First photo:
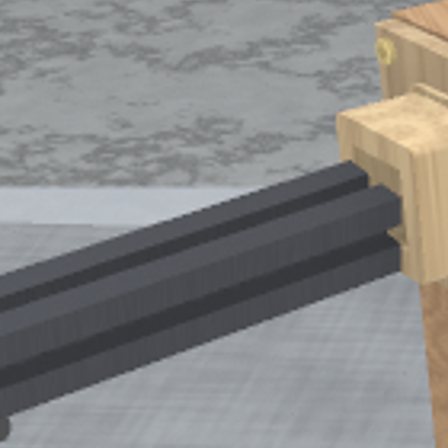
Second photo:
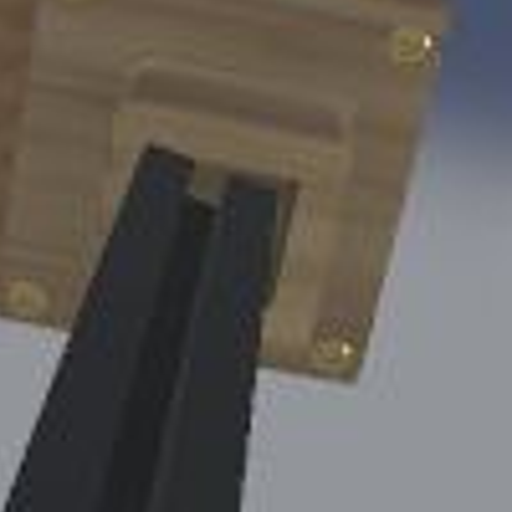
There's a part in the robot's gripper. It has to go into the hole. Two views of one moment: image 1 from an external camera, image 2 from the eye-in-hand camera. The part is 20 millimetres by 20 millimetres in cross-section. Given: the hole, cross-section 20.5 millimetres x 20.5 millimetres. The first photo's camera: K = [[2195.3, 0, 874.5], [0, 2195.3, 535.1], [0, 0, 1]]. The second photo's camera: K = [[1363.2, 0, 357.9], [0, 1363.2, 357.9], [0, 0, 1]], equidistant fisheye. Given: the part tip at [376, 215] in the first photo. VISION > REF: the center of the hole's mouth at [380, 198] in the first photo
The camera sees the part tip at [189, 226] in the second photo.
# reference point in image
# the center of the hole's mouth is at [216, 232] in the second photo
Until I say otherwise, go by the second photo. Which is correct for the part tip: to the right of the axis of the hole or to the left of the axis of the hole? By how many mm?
4 mm left
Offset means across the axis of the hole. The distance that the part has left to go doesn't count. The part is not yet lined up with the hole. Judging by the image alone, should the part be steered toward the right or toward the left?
Toward the right
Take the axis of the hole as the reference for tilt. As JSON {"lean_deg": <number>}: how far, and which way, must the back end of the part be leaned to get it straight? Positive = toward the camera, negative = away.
{"lean_deg": 3}
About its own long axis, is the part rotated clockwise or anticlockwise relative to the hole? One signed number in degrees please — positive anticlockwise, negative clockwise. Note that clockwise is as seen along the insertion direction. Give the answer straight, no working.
-10
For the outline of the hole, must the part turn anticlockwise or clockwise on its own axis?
Anticlockwise
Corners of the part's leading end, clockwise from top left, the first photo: [350, 159], [400, 197], [402, 270], [352, 232]
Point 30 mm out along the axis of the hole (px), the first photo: [265, 232]
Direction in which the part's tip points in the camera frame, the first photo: [0.70, -0.38, 0.60]
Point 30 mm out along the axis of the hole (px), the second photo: [203, 316]
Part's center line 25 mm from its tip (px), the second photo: [168, 301]
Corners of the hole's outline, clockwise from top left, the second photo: [159, 153], [300, 180], [271, 308], [136, 283]
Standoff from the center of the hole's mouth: 1 mm
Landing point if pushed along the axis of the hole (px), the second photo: [189, 223]
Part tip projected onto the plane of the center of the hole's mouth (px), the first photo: [380, 214]
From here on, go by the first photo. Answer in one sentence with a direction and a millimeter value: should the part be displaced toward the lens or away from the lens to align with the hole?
It should be displaced 2 mm toward the lens.
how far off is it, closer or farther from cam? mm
farther, 2 mm
